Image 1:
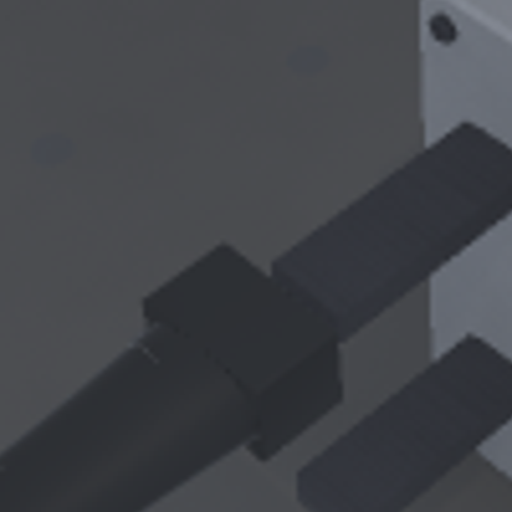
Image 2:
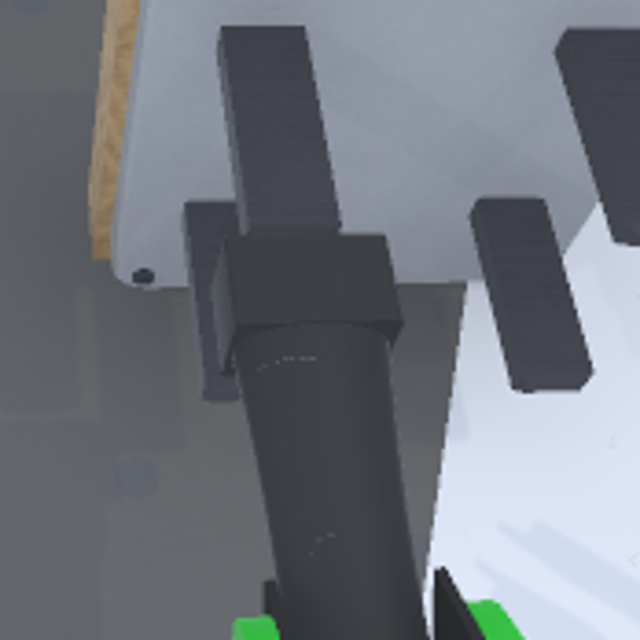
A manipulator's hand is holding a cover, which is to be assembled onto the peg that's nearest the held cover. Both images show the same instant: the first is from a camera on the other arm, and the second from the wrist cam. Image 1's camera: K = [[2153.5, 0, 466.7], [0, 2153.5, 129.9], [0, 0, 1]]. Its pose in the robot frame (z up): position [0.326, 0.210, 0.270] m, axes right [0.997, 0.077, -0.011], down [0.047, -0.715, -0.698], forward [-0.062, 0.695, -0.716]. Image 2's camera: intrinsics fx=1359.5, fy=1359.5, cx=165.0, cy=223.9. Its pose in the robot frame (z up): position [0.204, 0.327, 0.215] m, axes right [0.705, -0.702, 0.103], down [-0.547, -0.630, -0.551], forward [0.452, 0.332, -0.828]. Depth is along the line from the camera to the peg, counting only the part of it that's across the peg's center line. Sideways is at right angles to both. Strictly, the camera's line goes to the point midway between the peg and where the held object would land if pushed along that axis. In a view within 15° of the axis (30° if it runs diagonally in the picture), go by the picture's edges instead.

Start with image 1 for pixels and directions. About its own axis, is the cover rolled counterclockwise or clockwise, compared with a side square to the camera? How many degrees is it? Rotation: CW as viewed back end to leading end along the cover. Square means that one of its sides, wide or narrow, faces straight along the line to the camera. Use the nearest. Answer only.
Counterclockwise, 33°

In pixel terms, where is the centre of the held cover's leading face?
(283, 320)

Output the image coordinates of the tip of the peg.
(298, 309)

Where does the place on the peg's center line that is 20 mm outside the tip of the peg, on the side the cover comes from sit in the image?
(168, 406)

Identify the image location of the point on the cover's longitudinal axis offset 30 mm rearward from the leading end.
(82, 471)

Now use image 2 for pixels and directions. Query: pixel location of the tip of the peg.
(293, 245)

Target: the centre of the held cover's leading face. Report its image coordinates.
(296, 261)

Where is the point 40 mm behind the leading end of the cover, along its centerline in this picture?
(346, 573)

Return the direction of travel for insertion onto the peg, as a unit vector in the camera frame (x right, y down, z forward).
[-0.08, -0.83, 0.55]

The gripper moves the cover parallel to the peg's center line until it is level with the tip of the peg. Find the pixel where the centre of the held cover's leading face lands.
(293, 245)

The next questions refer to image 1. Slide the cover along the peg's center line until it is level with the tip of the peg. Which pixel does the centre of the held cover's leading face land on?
(298, 309)

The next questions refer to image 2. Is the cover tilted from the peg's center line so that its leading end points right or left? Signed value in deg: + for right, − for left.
0
